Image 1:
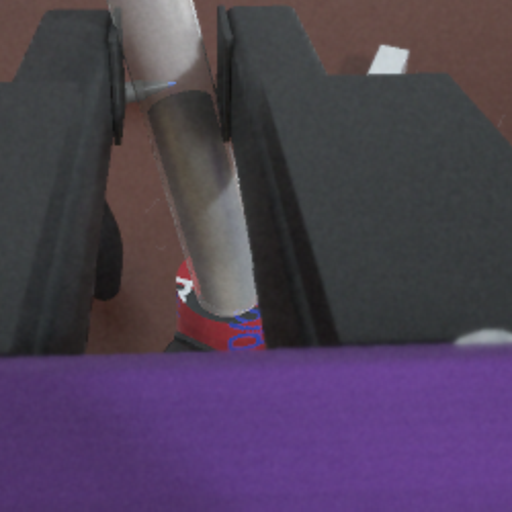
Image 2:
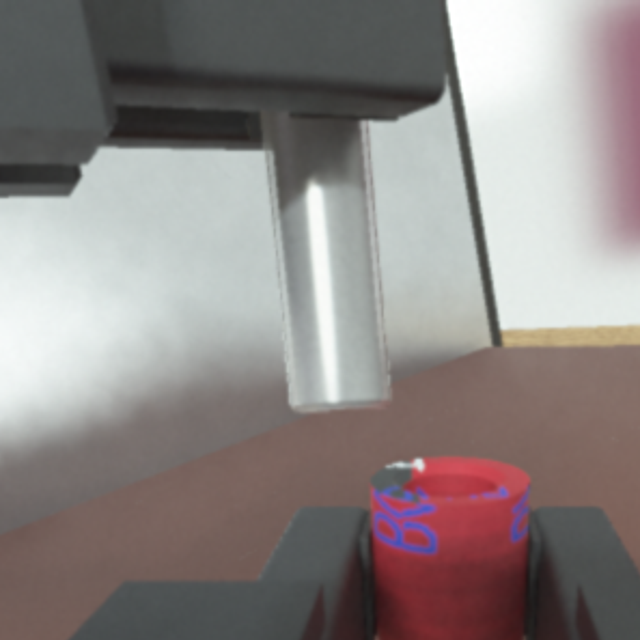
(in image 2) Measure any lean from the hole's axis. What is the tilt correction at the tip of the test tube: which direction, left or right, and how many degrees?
Left, 3°
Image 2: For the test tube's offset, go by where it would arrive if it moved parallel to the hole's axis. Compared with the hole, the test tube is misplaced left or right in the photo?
Left
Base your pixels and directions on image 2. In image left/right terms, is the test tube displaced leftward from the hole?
Yes
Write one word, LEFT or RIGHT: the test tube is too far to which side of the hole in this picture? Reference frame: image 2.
LEFT
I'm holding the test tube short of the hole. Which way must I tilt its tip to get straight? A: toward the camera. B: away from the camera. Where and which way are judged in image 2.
B
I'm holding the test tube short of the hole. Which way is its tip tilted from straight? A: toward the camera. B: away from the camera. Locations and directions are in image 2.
A
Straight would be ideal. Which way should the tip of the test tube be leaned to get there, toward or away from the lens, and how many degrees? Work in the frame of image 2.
Away from the lens, 13°
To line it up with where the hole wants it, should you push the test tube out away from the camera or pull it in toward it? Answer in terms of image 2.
Push out
